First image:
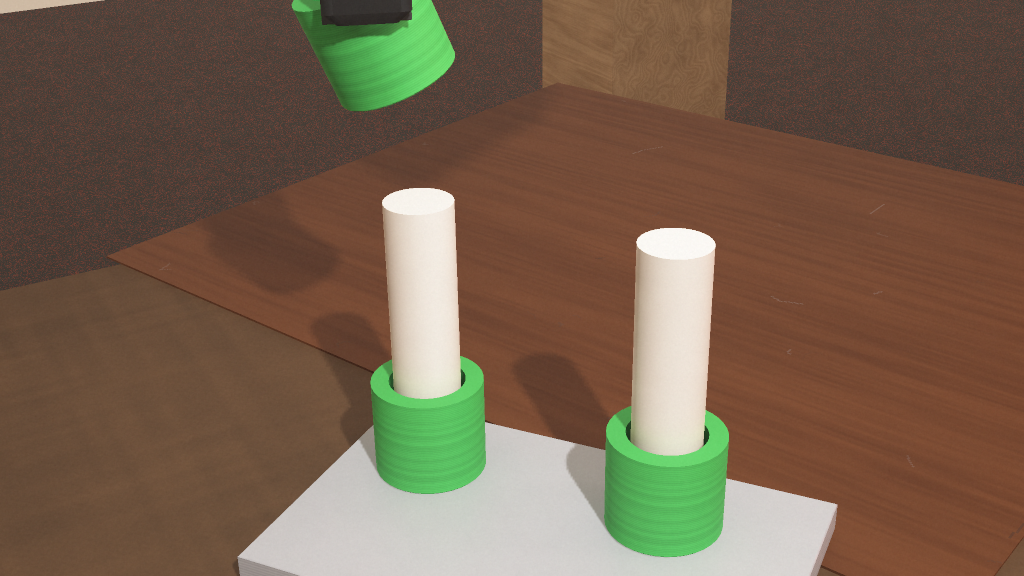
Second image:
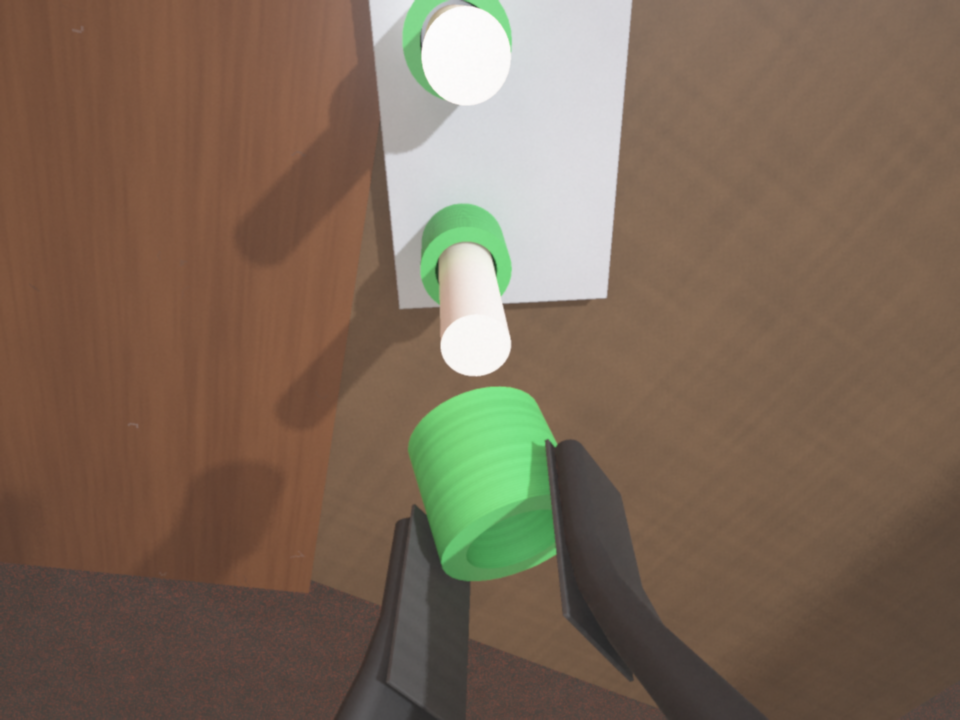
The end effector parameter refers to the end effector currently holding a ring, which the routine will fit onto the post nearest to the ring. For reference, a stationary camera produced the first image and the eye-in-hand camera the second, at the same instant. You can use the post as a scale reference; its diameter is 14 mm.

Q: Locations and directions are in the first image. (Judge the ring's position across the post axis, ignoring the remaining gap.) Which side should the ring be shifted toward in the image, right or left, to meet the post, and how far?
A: Right, 2.5 mm

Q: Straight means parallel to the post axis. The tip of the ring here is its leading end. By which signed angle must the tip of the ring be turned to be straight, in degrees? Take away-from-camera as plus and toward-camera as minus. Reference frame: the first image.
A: -4°

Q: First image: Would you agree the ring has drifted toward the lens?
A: No

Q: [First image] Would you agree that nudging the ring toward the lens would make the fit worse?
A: No

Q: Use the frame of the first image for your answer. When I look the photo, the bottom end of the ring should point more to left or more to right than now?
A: left
